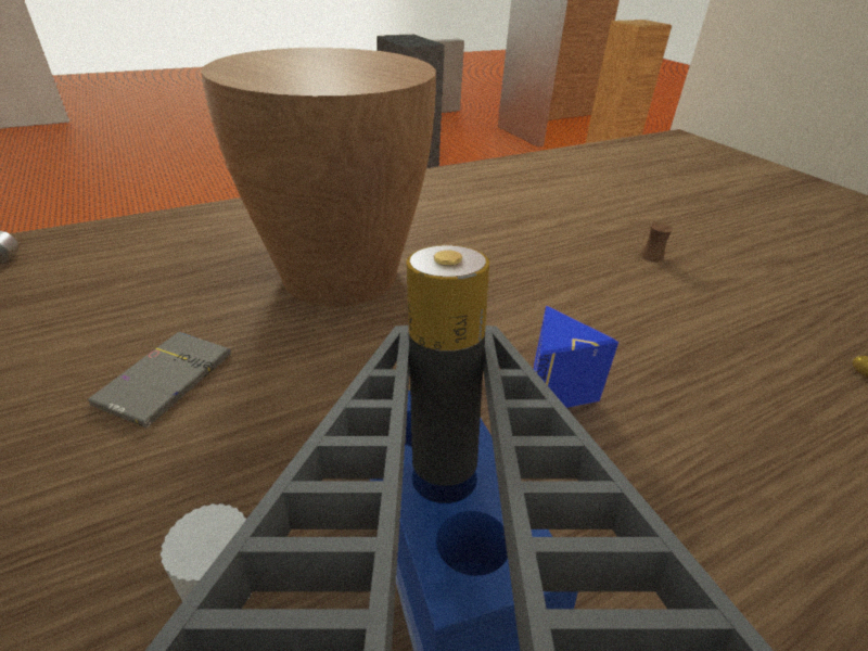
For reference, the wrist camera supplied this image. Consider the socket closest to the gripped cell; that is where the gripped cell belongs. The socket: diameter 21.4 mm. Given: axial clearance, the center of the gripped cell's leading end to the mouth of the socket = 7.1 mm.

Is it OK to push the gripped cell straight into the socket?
Yes. It's lined up and straight, so push it straight in.
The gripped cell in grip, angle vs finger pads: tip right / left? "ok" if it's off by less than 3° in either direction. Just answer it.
ok
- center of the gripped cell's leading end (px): (444, 461)
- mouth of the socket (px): (444, 477)
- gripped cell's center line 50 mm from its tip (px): (446, 328)
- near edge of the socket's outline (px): (444, 503)
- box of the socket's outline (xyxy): [412, 453, 477, 503]
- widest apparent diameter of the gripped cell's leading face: 65 px
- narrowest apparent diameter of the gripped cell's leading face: 48 px
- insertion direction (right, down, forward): [0.00, 0.86, 0.51]
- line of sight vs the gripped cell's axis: 44°
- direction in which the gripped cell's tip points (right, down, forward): [0.00, 0.86, 0.51]
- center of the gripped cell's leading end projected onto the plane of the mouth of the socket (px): (444, 476)
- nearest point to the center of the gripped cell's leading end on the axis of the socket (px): (444, 461)
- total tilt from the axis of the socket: 0°
